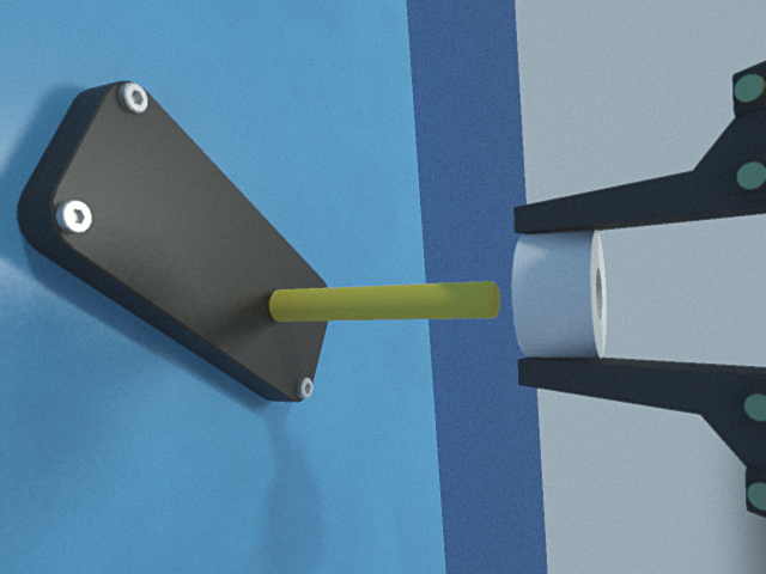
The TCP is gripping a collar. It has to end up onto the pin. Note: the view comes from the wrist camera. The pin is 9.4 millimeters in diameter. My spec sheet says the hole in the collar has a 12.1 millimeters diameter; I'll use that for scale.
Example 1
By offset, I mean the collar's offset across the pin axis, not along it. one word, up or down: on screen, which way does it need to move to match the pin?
down

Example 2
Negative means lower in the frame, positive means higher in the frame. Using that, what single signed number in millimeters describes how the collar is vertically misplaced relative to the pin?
+0.7 mm

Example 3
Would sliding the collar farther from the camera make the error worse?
No
